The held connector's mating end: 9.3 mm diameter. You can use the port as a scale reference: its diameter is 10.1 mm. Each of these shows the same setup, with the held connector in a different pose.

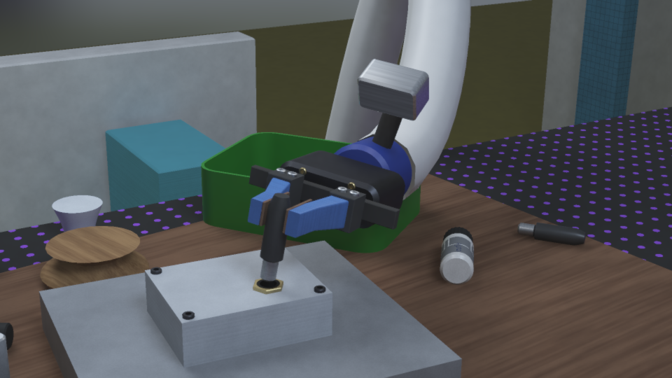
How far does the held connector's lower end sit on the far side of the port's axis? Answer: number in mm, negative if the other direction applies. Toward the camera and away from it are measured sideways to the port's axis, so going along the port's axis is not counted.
0.1
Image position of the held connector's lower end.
(267, 279)
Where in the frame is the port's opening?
(268, 283)
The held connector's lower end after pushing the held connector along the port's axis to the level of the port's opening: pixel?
(267, 283)

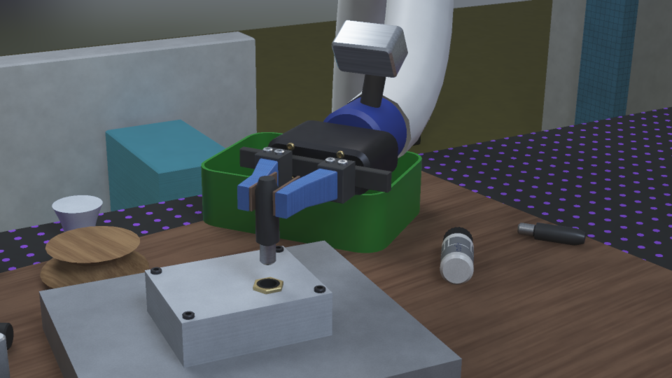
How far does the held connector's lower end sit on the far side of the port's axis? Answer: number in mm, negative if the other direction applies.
0.0
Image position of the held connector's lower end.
(267, 262)
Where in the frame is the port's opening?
(268, 283)
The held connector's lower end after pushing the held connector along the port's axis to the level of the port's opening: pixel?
(268, 283)

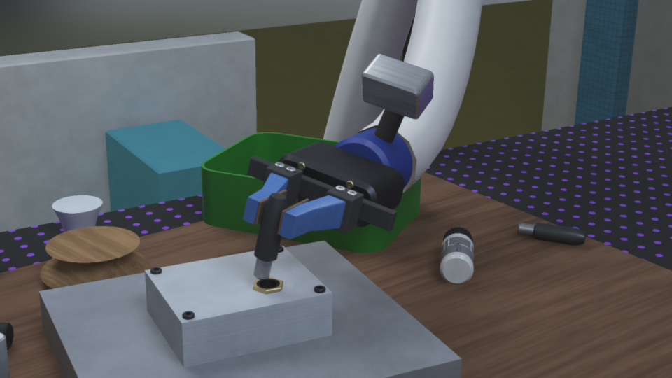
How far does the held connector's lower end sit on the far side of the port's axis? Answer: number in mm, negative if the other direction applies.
0.4
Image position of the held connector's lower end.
(260, 277)
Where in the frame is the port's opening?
(268, 283)
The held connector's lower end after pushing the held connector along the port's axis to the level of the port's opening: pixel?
(261, 283)
